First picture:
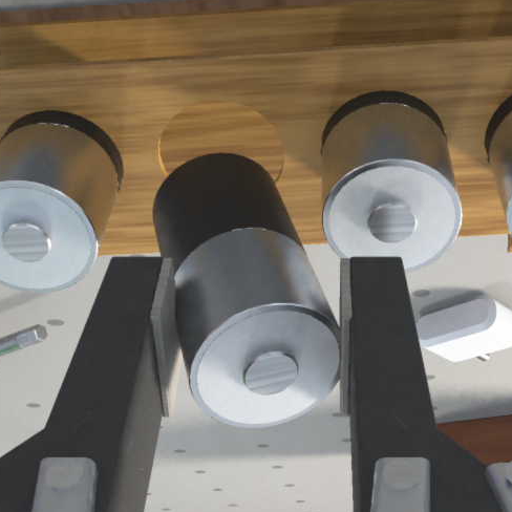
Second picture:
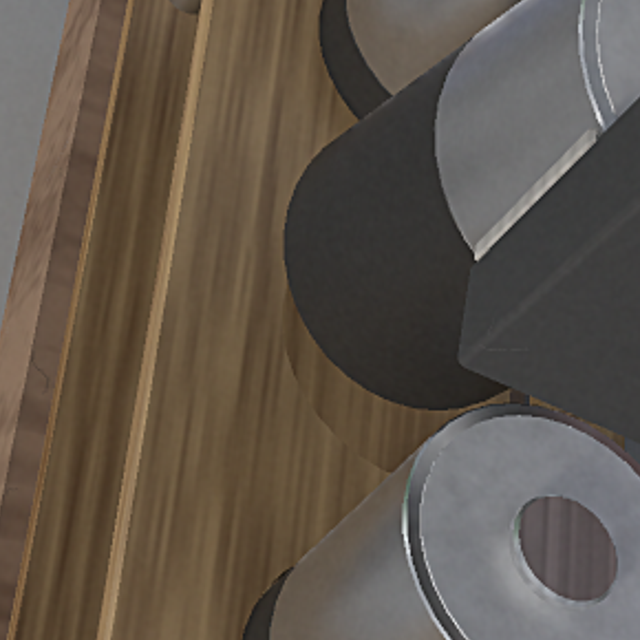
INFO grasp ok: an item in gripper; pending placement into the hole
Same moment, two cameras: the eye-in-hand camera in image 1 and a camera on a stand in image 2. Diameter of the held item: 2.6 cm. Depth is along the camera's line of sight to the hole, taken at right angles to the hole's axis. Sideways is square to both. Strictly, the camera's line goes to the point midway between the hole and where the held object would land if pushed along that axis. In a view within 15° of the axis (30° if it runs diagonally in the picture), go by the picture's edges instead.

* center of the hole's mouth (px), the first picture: (221, 156)
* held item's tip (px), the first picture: (216, 208)
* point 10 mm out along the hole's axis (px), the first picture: (216, 181)
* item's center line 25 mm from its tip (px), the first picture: (239, 279)
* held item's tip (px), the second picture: (420, 263)
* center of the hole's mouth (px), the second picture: (415, 353)
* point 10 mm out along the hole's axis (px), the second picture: (470, 298)
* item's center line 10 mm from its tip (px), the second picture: (475, 230)
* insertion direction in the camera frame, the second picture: [-0.52, 0.53, 0.67]
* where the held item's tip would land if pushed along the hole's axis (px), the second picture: (360, 326)
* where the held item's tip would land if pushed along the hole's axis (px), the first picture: (221, 179)
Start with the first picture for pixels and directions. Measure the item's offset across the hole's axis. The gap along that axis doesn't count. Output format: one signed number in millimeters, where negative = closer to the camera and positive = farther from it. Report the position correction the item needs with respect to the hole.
-5.6
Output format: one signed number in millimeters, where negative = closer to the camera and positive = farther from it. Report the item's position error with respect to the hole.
5.6
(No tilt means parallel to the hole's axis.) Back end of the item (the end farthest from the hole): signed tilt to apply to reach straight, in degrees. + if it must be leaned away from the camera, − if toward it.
4°
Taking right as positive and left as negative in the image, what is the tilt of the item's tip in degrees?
-15°
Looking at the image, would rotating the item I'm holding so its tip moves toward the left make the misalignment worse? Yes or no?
Yes
